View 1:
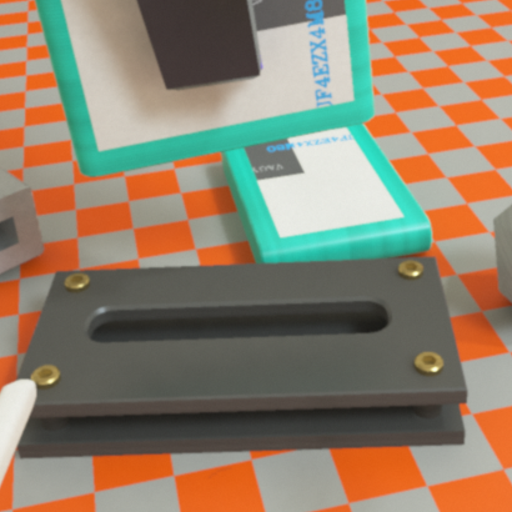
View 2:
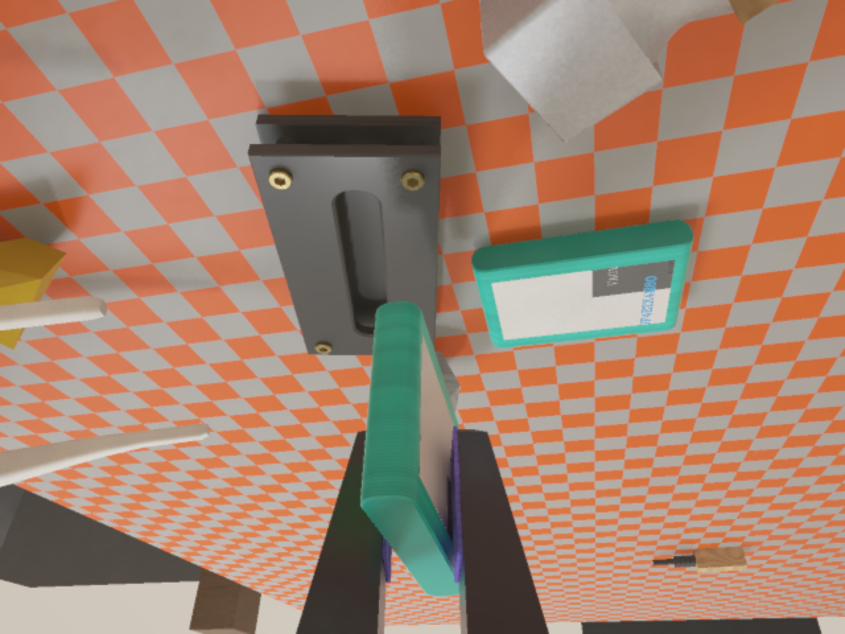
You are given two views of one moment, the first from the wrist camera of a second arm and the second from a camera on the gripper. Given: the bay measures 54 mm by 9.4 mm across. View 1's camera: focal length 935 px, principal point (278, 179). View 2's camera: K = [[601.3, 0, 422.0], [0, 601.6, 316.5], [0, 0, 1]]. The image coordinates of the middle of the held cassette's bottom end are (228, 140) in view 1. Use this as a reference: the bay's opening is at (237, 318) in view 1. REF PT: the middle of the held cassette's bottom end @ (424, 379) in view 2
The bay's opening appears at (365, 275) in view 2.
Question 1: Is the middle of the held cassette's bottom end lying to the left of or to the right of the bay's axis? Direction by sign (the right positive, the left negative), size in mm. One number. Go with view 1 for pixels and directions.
1.5
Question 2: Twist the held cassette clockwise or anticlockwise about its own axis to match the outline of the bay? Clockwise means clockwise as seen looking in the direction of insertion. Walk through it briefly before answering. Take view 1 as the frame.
Across its leading end, its midline runs from (82, 169) to (370, 111)
Matched to the bay, that would run from (85, 155) to (375, 124)
So it's rolled about 12° anticlockwise
=> Clockwise
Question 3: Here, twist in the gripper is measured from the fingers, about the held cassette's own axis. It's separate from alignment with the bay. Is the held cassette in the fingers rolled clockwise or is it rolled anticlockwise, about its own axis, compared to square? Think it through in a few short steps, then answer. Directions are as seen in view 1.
Across its leading end, its midline runs from (82, 169) to (370, 111)
Square in the fingers, that would run from (85, 155) to (375, 124)
So it's rolled about 12° anticlockwise
=> Anticlockwise
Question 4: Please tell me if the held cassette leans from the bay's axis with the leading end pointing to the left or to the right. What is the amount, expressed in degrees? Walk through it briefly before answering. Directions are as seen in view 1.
Leading end at (228, 140)
10 mm back along its center line: (220, 89)
If it were straight, that would be at (224, 88)
The difference has a component of 4.0 px to the left
At about 5.8 px/mm, that's 4.0 / 5.8 = 0.7 mm
Its rear end leans asin(0.7 / 10) = 4° that way, so its leading end points to the right
=> 4 degrees right
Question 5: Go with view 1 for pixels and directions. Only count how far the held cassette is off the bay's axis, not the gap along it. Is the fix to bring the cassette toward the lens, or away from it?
Toward the lens, 14.6 mm.
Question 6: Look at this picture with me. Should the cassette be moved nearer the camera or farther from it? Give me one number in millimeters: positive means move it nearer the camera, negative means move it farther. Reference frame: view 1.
+14.6 mm
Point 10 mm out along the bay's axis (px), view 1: (232, 273)
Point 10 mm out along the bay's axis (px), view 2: (362, 308)
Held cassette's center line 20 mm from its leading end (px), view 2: (422, 465)
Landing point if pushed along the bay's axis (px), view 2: (425, 275)
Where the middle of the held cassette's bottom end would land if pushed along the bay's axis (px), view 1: (240, 271)
